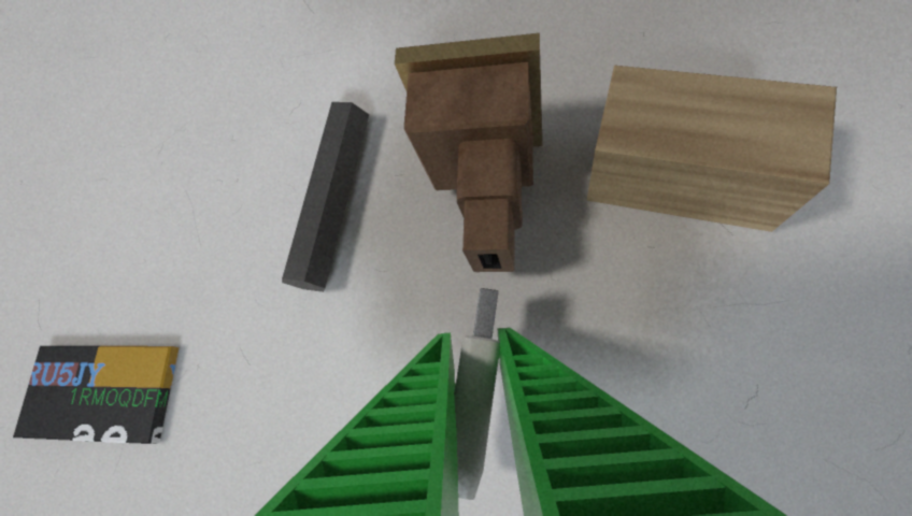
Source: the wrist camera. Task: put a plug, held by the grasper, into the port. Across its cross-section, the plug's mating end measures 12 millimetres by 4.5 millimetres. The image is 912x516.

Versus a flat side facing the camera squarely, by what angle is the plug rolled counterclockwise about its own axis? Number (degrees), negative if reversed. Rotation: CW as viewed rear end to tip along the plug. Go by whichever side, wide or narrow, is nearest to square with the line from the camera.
1.1
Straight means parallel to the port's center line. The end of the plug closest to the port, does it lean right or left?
It leans right.
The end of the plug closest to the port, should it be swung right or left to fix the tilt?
It should be swung left.
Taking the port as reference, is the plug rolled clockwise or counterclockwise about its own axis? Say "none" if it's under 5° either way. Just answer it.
clockwise
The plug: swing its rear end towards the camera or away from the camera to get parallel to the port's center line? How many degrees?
1.3° towards
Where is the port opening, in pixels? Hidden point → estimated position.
(490,261)
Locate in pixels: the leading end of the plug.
(489,294)
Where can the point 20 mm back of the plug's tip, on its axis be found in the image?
(477,375)
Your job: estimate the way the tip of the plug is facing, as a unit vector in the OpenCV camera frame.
[0.16, -0.95, 0.27]
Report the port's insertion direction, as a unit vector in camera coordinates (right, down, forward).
[0.04, -0.95, 0.31]
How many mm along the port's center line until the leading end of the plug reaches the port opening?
8.5 mm
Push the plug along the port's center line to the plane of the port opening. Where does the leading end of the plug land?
(489,261)
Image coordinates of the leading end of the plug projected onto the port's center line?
(489,294)
